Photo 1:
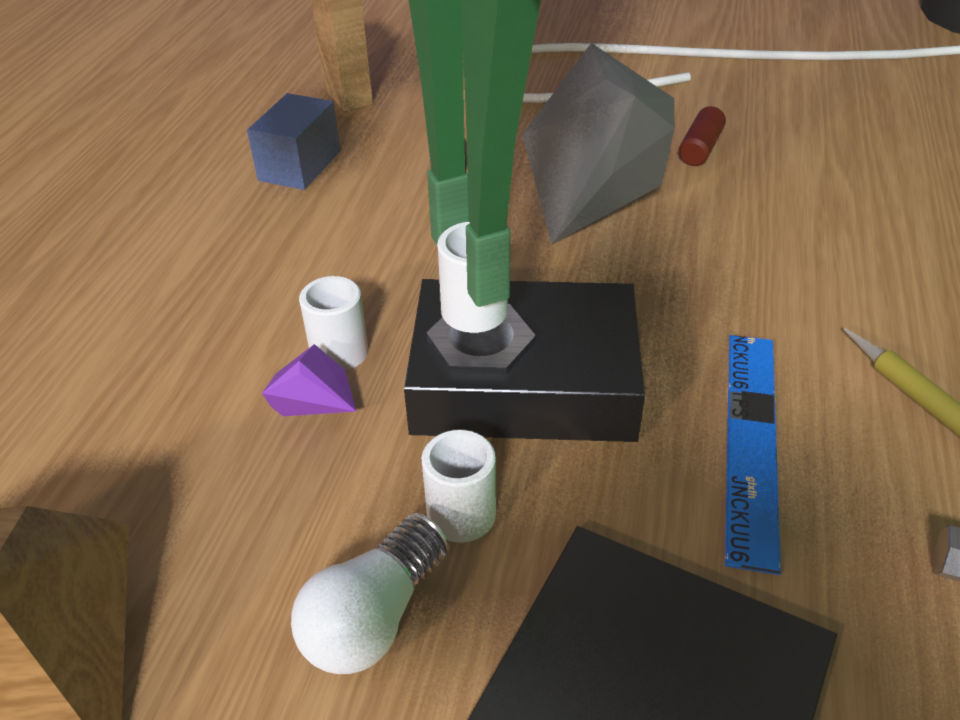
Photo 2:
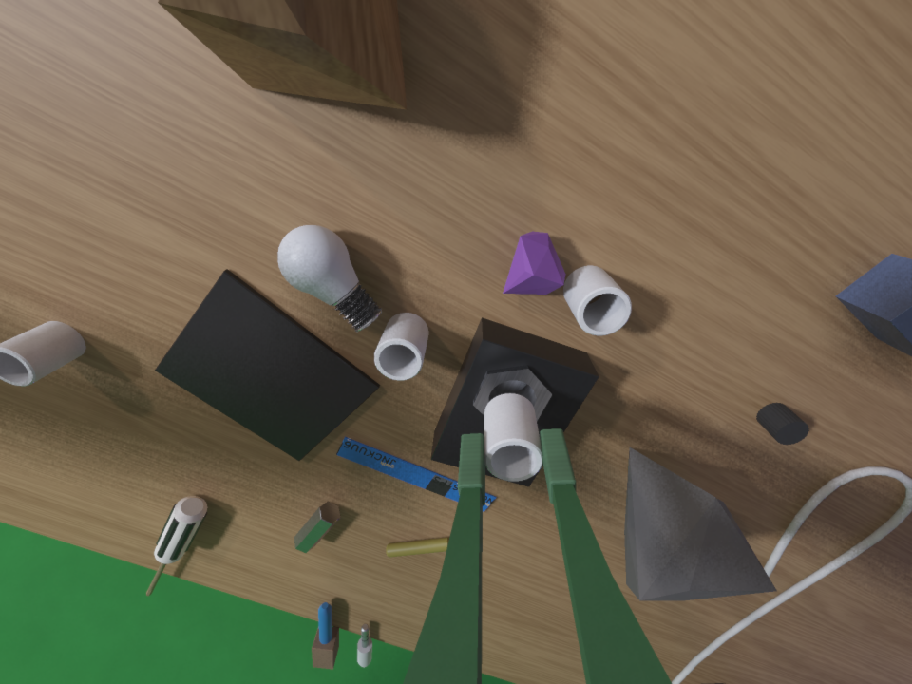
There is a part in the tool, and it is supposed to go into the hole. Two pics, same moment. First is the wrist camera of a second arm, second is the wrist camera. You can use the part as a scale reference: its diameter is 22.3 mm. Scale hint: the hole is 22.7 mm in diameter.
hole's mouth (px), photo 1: (480,333)
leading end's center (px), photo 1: (474,309)
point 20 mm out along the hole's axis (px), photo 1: (479,289)
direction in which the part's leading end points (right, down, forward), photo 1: [0.01, 0.71, 0.71]
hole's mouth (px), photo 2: (512,399)
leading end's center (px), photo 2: (509,413)
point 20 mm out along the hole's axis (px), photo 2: (516,427)
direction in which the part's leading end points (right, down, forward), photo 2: [0.06, -0.48, 0.88]
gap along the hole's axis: 14 mm
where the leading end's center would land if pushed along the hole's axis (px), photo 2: (507,395)
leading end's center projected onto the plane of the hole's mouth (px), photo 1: (475,340)

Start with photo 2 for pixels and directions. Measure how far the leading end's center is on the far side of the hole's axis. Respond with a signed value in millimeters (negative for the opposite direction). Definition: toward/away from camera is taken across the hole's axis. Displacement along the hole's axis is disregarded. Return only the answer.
-3

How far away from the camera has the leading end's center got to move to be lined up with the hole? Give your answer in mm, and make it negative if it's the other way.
3

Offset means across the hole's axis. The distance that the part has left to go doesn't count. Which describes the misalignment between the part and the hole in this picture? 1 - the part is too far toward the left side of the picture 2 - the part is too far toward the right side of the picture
1

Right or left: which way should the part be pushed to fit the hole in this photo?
It should be pushed to the right.

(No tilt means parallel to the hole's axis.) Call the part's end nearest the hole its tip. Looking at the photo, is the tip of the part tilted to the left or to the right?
To the right.

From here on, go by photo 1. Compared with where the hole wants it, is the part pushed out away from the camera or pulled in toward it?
Pulled in

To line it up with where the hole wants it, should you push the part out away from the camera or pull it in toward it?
Push out
